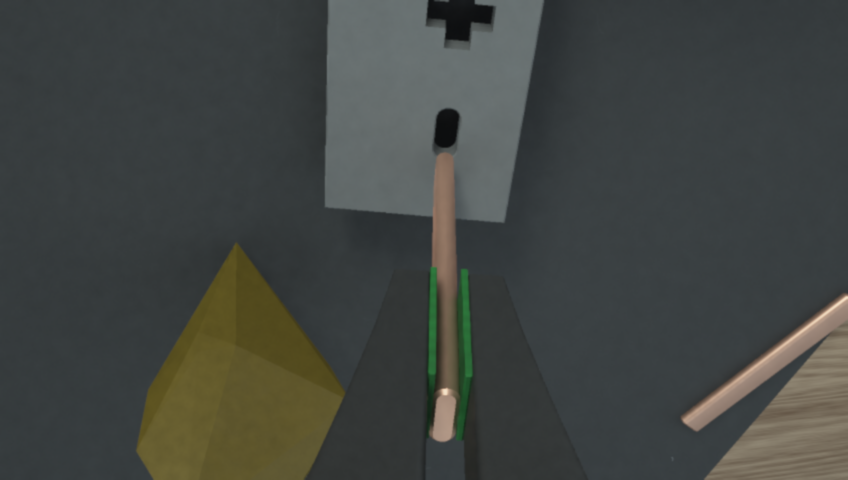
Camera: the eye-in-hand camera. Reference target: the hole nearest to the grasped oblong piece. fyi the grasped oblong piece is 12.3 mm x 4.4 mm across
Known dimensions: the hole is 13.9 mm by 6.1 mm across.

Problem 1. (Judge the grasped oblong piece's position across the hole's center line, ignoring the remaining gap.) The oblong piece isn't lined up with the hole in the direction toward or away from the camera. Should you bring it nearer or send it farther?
Nearer
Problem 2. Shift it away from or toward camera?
Toward
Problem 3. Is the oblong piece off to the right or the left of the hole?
It's off to the left.
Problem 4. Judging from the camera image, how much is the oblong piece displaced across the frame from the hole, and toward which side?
0.9 mm toward the left
